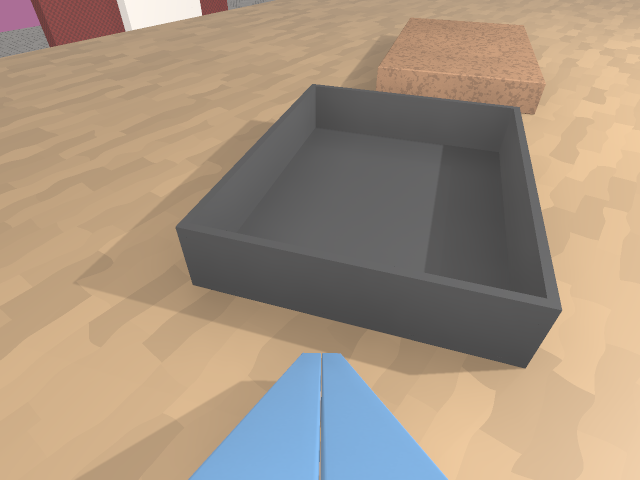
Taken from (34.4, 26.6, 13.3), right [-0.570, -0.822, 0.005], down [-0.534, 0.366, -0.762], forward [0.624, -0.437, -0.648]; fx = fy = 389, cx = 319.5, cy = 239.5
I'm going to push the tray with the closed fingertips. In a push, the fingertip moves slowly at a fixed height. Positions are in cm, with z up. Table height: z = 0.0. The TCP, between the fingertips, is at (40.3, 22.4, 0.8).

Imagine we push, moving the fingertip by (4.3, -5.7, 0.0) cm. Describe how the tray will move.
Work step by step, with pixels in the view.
The push goes from (321, 377) to (367, 247).
In the view, it goes mostly up.
The center of mass is at (383, 191).
The push's line passes through the center of mass.
Pushing up, through the center of mass, slides it with almost no turn.
Answer: It slides along with almost no turn.
